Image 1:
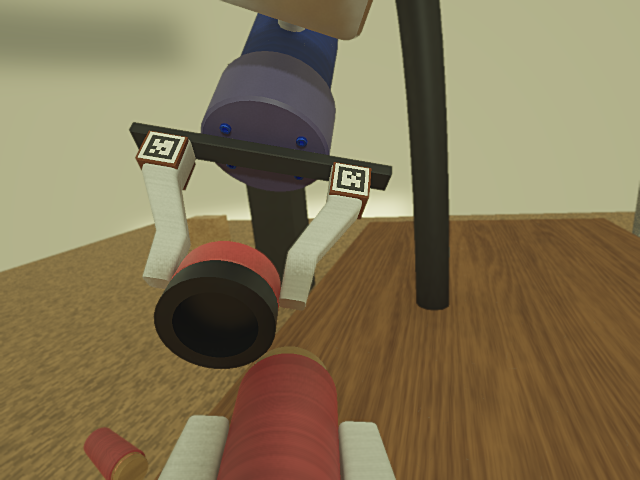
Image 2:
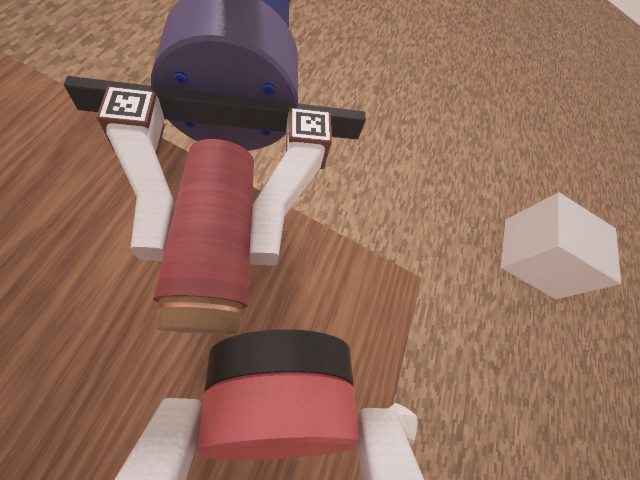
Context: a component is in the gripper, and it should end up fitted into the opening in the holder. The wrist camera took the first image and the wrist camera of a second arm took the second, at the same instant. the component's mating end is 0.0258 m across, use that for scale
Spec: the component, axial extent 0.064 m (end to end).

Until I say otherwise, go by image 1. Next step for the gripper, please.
Tilt the component's tail end 4 degrees to the right and 16 degrees away from the viewer, pivoting on its tip. Move the component 26.7 mm to the left and 7.8 mm toward the viewer. Then guide it straight in.
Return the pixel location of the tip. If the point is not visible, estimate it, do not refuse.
(289, 381)
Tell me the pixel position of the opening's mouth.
(215, 326)
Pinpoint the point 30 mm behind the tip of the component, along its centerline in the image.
(282, 455)
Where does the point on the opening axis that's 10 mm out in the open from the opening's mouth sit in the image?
(208, 349)
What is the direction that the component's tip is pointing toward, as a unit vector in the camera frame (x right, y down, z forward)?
[-0.03, -0.19, 0.98]
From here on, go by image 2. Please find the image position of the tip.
(198, 331)
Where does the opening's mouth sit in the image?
(281, 355)
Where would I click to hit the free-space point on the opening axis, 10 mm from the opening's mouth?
(281, 322)
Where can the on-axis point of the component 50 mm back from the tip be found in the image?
(217, 190)
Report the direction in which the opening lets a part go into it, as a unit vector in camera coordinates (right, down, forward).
[0.06, 0.81, -0.58]
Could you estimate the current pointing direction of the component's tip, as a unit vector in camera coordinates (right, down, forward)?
[-0.03, 0.94, -0.33]
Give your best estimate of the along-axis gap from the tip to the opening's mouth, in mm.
11.2 mm
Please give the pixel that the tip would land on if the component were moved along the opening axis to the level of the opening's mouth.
(192, 367)
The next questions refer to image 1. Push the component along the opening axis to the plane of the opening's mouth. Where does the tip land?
(290, 354)
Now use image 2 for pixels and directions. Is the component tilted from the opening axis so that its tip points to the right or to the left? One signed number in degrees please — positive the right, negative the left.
-1
